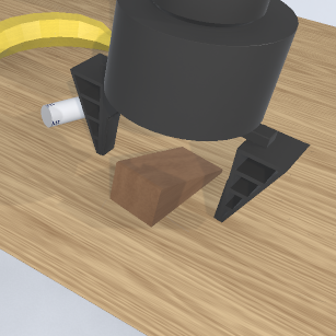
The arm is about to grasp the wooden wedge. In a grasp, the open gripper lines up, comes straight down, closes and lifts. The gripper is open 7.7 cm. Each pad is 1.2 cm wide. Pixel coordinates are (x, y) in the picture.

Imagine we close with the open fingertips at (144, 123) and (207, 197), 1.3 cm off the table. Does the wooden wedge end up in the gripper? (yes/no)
no
